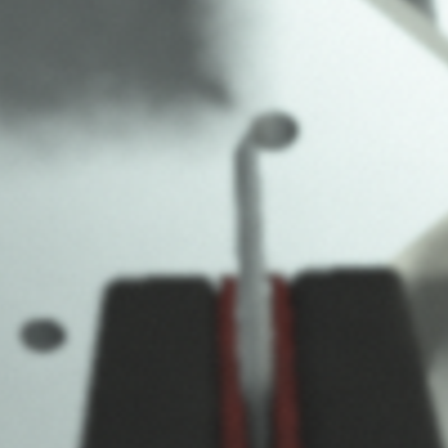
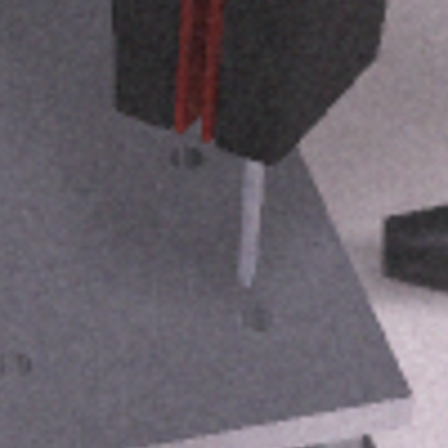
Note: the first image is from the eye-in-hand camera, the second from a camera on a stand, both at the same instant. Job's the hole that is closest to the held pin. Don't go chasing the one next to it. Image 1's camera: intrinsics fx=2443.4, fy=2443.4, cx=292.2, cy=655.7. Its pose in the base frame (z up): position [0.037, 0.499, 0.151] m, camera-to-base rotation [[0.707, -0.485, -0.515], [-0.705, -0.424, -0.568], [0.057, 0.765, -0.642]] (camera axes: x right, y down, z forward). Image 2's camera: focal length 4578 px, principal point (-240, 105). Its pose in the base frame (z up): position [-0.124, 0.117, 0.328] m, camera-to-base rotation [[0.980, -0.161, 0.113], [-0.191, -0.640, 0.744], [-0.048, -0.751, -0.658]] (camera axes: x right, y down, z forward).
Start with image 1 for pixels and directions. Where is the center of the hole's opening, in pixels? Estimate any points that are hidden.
(273, 131)
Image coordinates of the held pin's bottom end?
(244, 134)
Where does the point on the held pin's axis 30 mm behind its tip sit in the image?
(259, 420)
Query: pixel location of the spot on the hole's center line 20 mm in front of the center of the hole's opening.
(291, 336)
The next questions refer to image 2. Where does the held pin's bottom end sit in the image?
(244, 291)
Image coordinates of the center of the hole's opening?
(256, 319)
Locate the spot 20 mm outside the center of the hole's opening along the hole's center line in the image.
(261, 165)
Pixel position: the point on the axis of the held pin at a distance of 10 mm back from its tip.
(251, 208)
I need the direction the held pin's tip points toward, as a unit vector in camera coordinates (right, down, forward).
[0.00, 0.81, 0.58]
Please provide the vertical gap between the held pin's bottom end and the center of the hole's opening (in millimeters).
2 mm
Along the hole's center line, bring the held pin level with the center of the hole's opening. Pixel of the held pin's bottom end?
(244, 305)
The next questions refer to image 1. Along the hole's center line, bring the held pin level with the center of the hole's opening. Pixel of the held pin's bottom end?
(243, 118)
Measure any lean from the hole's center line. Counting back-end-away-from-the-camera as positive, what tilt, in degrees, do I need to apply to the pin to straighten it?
6 degrees
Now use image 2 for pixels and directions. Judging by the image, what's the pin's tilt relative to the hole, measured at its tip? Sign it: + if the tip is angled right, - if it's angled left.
-2°
